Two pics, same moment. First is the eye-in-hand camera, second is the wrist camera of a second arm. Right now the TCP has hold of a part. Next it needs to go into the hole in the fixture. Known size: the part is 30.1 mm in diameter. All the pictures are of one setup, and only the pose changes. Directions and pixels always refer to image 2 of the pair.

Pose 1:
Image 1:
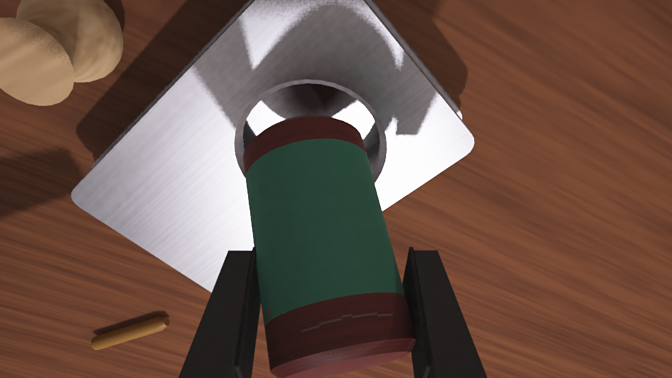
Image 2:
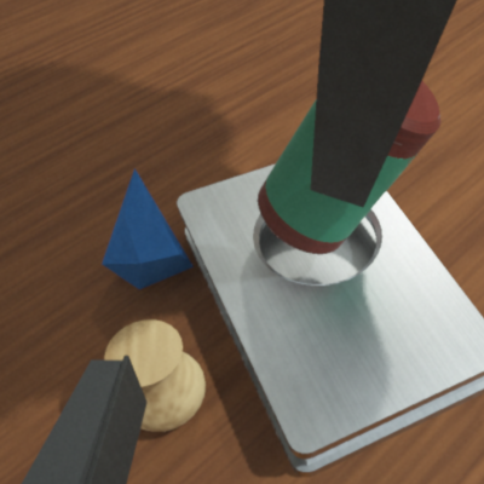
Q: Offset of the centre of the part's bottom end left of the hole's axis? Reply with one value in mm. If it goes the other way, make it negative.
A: +5.8
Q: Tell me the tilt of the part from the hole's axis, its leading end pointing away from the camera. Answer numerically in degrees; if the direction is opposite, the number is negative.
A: -3

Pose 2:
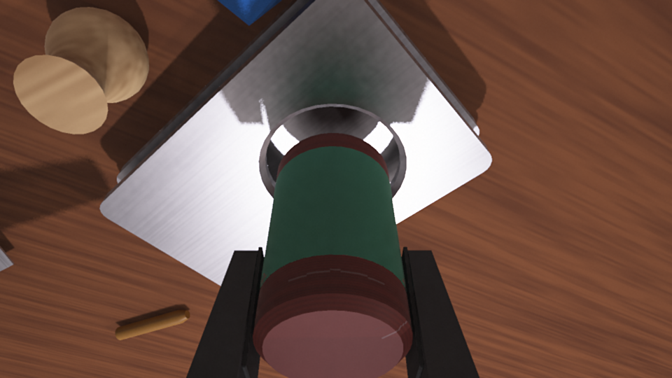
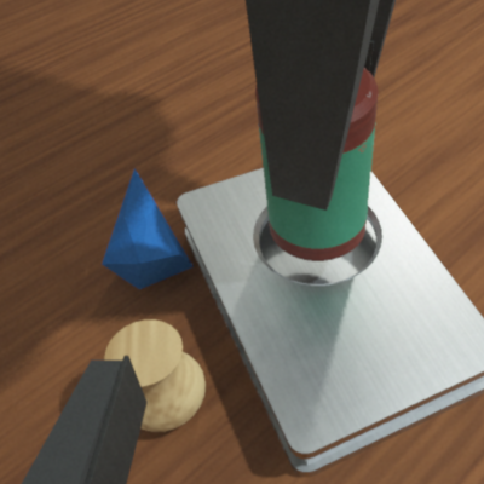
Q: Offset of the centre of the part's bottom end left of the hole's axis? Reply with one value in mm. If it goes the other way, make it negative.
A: 0.0
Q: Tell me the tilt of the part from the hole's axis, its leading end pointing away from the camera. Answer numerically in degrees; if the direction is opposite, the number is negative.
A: 0
